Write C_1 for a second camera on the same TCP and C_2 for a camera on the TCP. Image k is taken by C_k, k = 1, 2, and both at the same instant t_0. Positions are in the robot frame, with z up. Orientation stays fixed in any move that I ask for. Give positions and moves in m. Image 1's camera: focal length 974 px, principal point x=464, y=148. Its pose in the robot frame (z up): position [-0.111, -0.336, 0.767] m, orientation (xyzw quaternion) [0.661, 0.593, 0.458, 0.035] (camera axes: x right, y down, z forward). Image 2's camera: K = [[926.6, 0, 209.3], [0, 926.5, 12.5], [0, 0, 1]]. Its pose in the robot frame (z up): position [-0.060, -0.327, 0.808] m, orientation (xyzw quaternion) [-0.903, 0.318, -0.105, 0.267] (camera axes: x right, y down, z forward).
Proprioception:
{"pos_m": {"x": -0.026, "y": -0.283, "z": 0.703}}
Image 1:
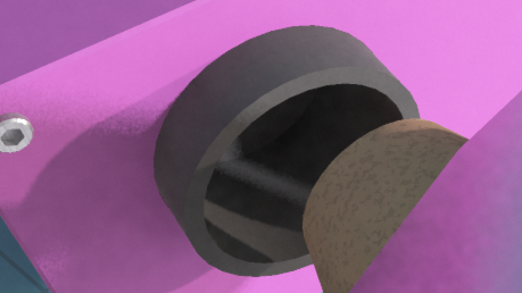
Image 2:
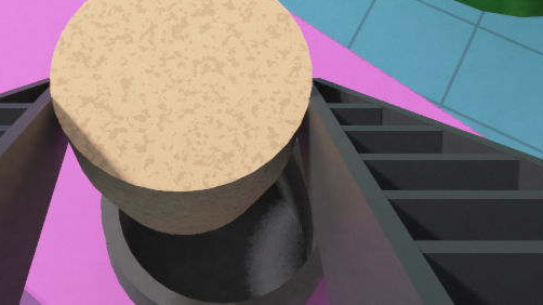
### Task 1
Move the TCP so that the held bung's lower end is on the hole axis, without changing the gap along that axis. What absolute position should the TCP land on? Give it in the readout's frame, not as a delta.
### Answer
{"x": -0.024, "y": -0.288, "z": 0.703}
